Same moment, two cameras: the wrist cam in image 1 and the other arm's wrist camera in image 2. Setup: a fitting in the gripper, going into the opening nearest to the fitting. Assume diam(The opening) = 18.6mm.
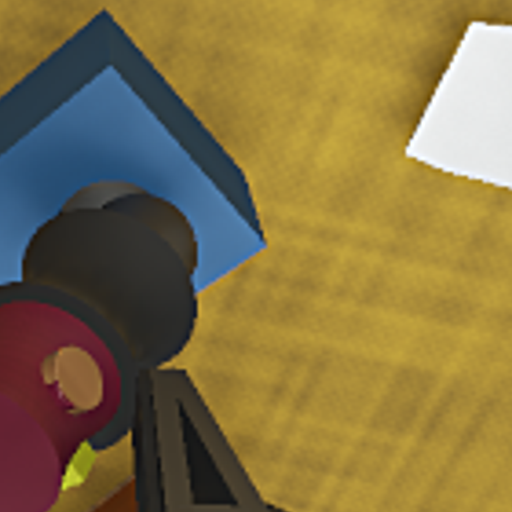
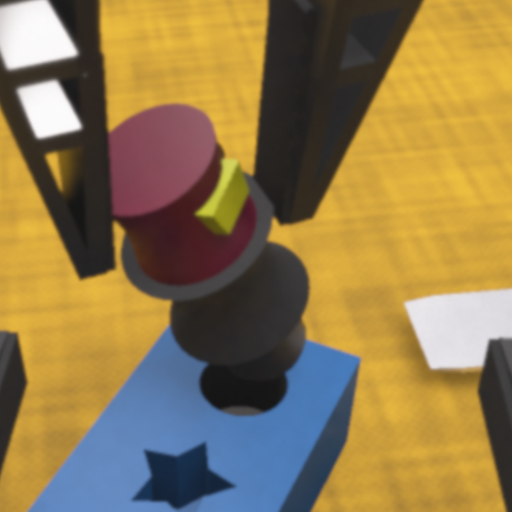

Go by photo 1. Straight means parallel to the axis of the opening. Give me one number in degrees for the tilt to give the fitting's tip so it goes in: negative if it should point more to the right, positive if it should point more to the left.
+25°
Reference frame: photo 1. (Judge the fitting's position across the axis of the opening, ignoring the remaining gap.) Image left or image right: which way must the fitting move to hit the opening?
Image left
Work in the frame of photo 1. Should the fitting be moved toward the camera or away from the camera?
away from the camera
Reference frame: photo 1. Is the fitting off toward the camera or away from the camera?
toward the camera
